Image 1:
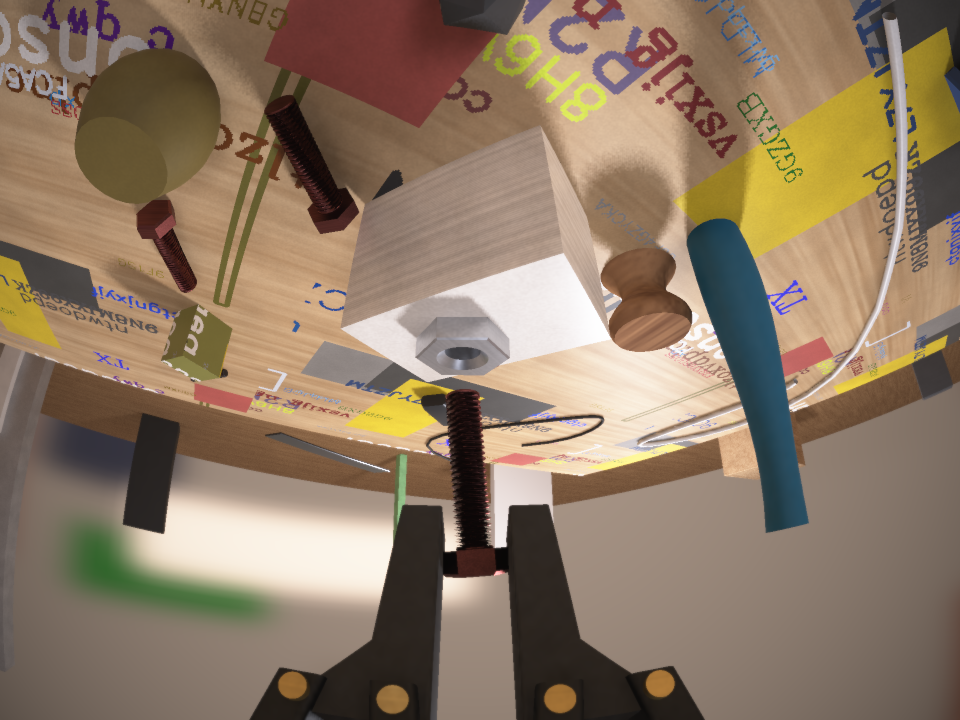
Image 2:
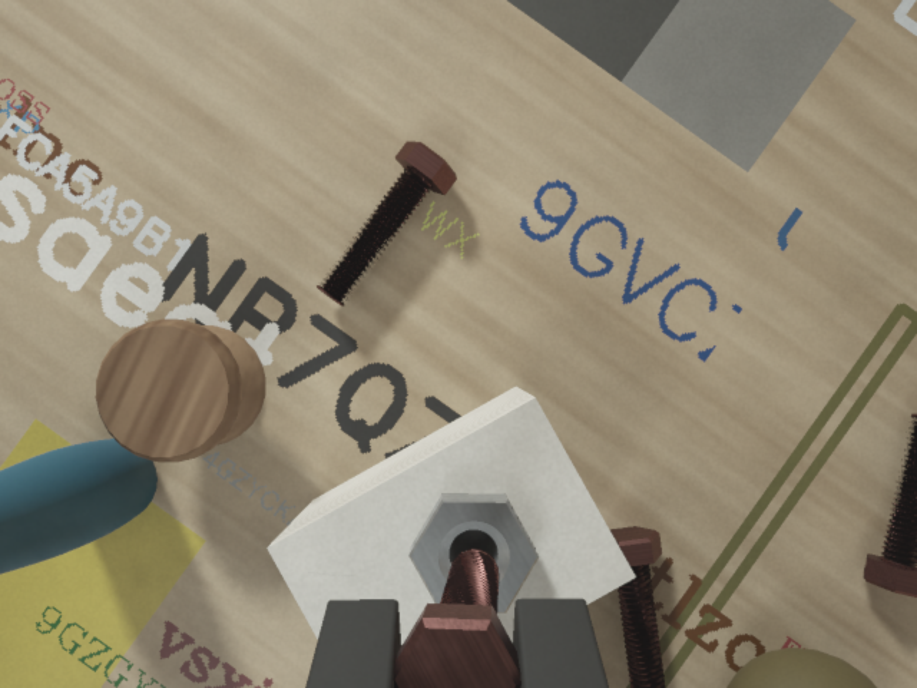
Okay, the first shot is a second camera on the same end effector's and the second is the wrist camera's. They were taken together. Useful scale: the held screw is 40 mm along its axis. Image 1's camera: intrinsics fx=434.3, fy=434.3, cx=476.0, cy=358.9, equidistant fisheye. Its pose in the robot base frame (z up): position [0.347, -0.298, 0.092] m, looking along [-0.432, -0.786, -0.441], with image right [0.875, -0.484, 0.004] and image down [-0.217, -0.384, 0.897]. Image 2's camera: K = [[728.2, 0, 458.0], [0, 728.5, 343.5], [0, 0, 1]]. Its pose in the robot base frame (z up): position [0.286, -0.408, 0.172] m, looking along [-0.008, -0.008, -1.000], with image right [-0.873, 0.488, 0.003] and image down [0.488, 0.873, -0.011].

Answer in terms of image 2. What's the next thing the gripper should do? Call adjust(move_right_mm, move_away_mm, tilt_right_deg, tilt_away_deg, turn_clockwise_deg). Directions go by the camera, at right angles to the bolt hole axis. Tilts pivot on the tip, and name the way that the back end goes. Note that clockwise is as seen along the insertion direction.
adjust(0.1, -0.1, 4, 2, 0)
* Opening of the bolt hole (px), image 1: (462, 359)
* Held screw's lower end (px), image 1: (462, 394)
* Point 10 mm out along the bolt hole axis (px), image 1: (462, 399)
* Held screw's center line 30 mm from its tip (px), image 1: (473, 529)
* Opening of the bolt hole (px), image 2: (473, 557)
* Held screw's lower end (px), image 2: (474, 573)
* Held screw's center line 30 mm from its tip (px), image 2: (461, 646)
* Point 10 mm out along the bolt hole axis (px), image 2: (475, 575)
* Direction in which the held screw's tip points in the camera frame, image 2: [0.07, 0.03, 1.00]
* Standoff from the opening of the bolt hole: 9.0 mm
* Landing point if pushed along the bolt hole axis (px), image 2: (473, 557)
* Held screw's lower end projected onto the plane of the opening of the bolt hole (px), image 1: (462, 358)
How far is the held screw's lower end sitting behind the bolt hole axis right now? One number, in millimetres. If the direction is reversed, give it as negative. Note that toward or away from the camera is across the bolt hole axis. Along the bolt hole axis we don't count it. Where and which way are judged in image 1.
-0.1
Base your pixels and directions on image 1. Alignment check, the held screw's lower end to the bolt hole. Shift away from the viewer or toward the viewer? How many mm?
Away, 0.1 mm
